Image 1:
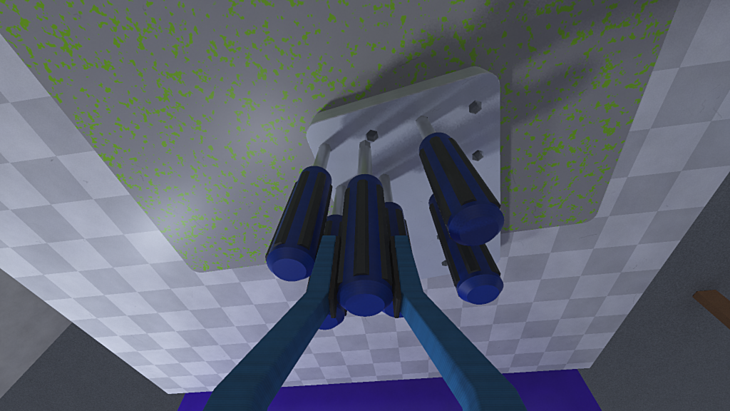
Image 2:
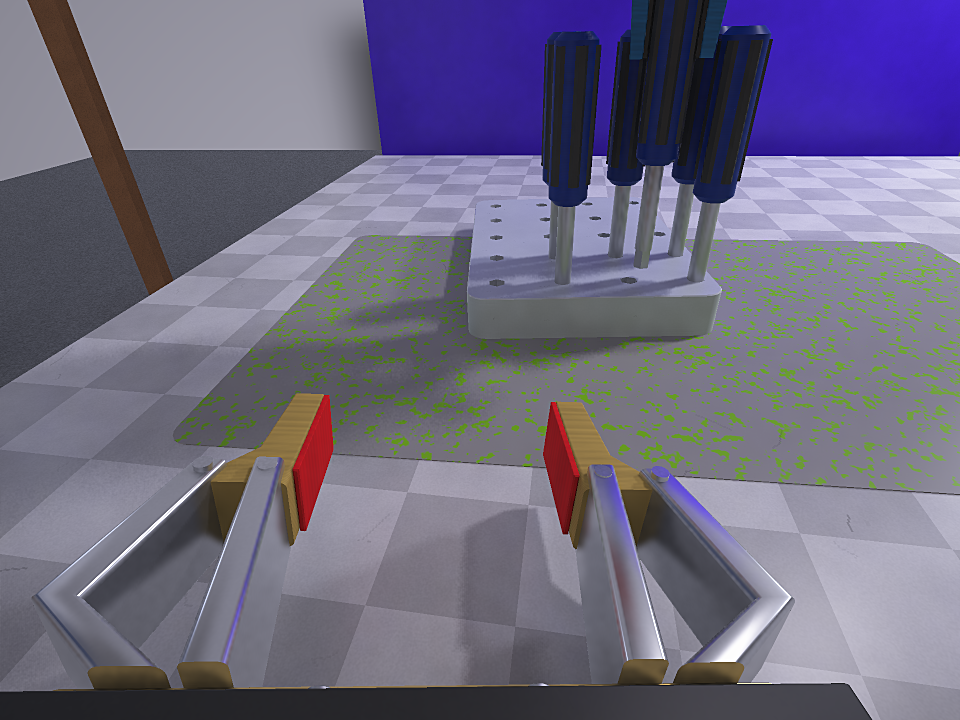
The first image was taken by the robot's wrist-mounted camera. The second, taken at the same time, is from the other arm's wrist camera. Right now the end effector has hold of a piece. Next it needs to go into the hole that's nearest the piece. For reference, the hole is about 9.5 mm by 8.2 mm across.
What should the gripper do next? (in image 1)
Twist the piece 16° counterclockwise, as seen from its rear end. Shift the piece 5 mm right and 4 mm towards the camera. Then guide it straight in.
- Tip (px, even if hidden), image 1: (364, 145)
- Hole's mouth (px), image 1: (372, 135)
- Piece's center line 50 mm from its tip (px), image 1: (364, 183)
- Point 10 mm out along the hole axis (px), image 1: (372, 141)
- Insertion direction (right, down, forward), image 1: [0.00, -0.58, 0.82]
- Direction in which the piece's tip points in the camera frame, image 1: [0.00, -0.60, 0.80]
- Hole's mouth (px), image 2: (628, 280)
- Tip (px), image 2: (640, 266)
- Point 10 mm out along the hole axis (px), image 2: (631, 262)
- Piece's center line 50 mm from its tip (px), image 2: (654, 169)
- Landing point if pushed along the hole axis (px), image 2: (638, 278)
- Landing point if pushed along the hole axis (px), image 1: (364, 141)

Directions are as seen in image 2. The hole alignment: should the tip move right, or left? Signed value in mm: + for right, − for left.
-5
